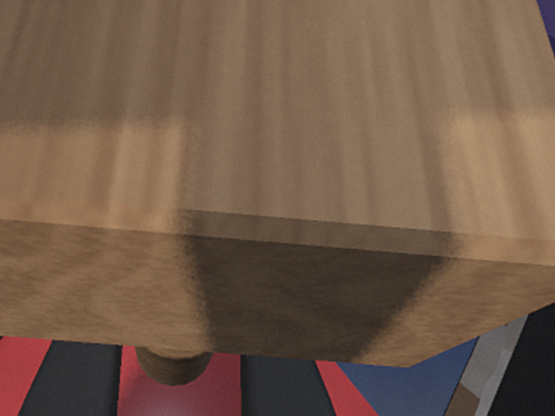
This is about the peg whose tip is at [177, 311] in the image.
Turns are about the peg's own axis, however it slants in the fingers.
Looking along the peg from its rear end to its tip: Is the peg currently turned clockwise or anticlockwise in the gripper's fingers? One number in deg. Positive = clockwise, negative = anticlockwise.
+3

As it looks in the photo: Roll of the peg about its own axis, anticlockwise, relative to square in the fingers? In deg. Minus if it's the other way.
-3
